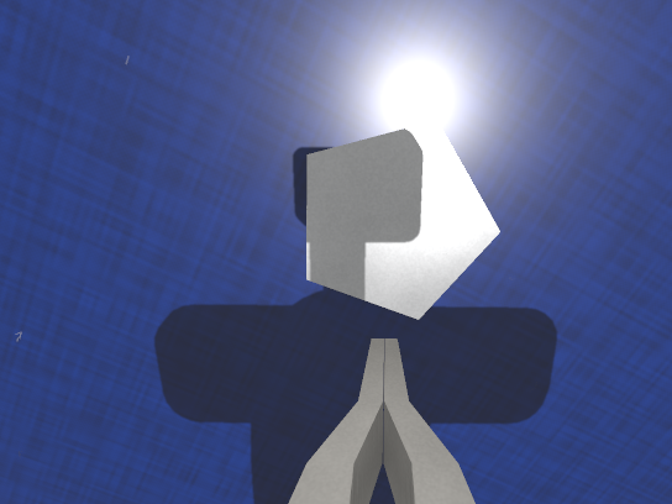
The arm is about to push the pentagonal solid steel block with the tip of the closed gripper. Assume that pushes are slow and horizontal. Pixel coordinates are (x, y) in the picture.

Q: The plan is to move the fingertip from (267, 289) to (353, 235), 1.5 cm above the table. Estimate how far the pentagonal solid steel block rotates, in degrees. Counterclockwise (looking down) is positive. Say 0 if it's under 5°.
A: 0
